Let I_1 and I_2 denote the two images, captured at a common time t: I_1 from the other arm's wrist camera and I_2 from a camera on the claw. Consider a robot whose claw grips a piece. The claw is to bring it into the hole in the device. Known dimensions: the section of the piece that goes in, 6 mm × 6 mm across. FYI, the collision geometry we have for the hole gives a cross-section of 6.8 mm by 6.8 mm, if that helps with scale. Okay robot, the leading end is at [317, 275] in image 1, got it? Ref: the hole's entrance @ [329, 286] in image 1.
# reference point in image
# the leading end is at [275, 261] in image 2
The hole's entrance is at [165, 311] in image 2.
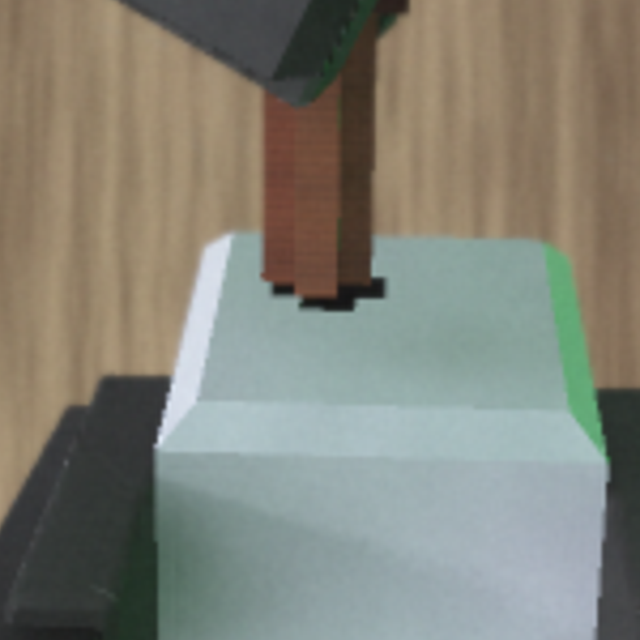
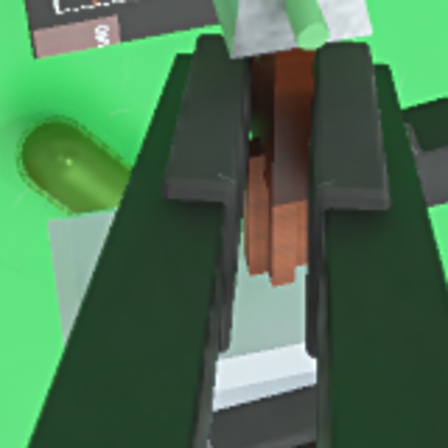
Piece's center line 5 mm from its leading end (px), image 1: [318, 190]
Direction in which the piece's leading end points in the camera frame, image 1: [-0.02, 0.94, 0.35]
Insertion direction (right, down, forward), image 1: [-0.02, 0.93, 0.36]
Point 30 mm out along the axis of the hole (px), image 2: [155, 114]
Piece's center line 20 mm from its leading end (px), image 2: [278, 130]
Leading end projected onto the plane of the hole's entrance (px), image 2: [274, 293]
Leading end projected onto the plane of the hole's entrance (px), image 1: [315, 367]
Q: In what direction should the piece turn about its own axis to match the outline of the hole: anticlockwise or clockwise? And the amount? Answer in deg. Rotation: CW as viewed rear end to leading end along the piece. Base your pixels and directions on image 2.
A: 1° clockwise
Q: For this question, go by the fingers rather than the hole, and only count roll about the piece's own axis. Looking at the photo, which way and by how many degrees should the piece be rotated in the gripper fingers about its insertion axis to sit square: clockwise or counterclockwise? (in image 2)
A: clockwise, 17°
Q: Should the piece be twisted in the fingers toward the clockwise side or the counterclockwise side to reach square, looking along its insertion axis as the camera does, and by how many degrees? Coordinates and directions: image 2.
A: the clockwise side, 17 degrees
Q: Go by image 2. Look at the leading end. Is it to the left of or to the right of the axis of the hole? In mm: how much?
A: 11 mm right
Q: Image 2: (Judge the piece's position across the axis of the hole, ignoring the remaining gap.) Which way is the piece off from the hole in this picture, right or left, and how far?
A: Right, 11 mm
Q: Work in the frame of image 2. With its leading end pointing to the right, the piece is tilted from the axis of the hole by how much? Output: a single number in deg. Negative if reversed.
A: 1
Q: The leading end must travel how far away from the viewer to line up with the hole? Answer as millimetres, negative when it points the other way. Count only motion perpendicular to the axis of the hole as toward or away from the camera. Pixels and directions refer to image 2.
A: -2
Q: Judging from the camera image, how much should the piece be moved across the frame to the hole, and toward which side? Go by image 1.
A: 1 mm toward the right
